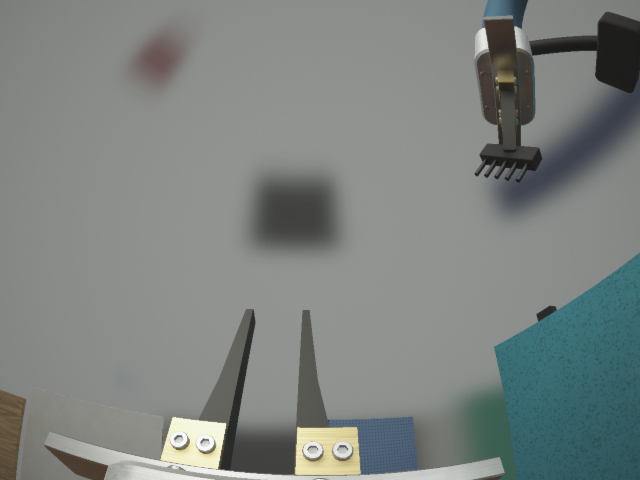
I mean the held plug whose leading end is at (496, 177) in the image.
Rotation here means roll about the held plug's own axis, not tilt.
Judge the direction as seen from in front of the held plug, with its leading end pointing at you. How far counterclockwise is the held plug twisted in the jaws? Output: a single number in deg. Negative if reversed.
19
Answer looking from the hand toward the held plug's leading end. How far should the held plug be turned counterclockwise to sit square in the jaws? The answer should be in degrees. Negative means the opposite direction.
19
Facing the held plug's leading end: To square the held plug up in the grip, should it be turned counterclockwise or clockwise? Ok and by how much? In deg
19° clockwise
